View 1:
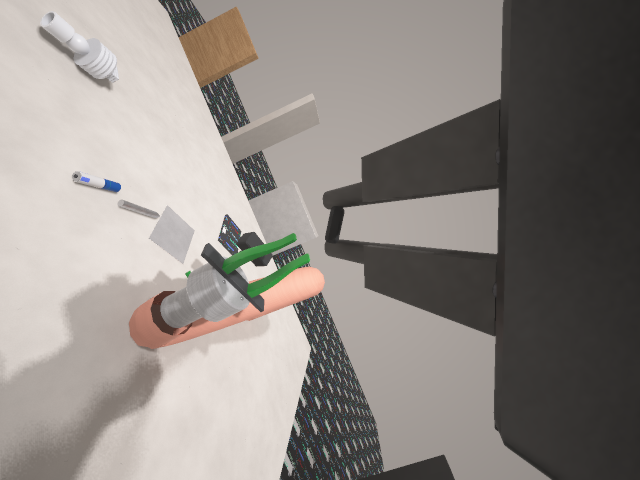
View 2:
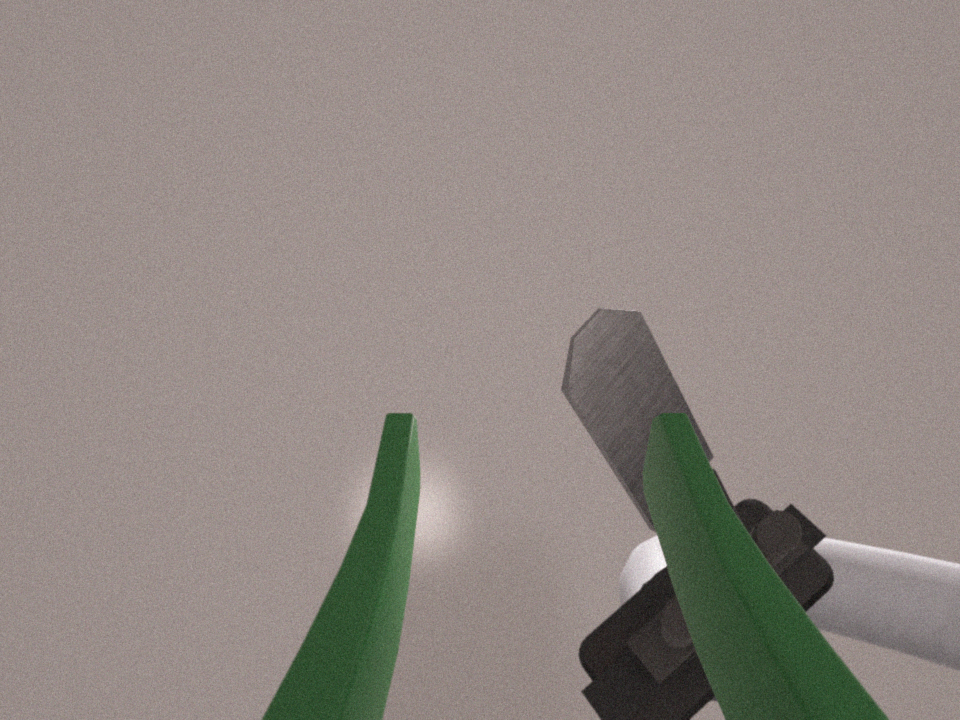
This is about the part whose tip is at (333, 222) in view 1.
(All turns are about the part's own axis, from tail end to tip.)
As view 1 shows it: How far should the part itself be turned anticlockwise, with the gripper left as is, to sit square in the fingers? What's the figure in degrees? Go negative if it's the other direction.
14
